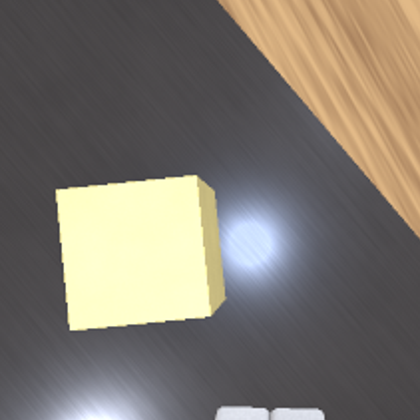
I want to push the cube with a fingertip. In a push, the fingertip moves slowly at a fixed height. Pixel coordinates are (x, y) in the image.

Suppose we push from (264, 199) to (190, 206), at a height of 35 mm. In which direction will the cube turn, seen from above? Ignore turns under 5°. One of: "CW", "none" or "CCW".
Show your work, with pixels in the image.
In the image, it goes mostly left.
The center of mass is at (151, 251).
The push's line passes above the center of mass.
Pushing left, above the center of mass, turns it counterclockwise.
Answer: CCW
